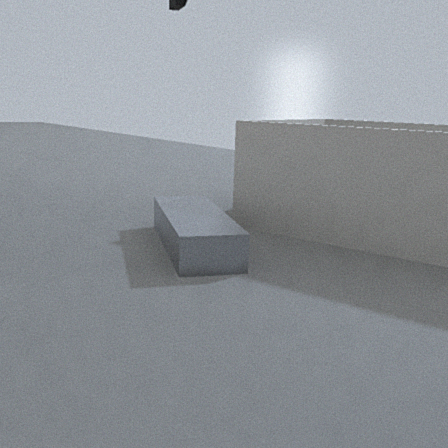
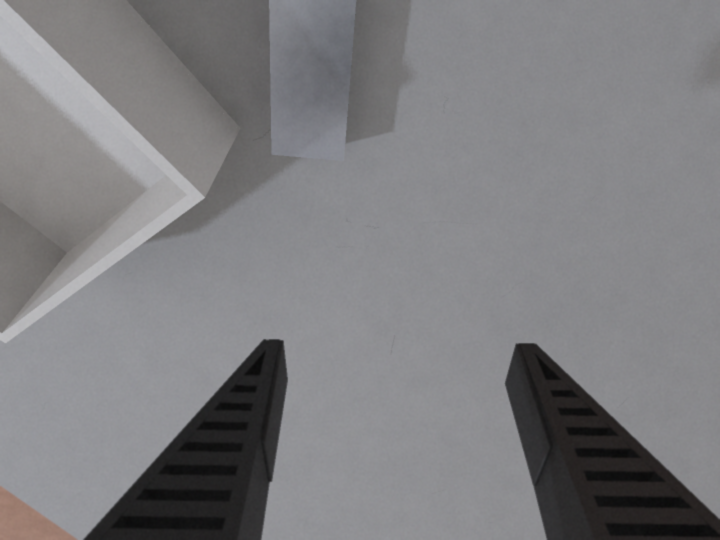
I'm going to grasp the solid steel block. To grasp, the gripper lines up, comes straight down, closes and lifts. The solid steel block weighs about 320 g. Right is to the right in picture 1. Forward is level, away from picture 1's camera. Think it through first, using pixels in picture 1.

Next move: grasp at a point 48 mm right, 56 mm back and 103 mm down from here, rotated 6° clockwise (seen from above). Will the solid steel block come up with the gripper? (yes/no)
Open fingertips: (138, 233) and (263, 229)
Their height above the table: 12 mm
Way in: clear.
The fingers overlap it by 5 mm from their tips.
Width at the pads: 28 mm
Once gripped, the pads press on it head-on.
Weight: about 320 g
Center of mass: (194, 229), 17 mm horizontally from the middle of where it's gripped
The pads can hold that.
Answer: yes
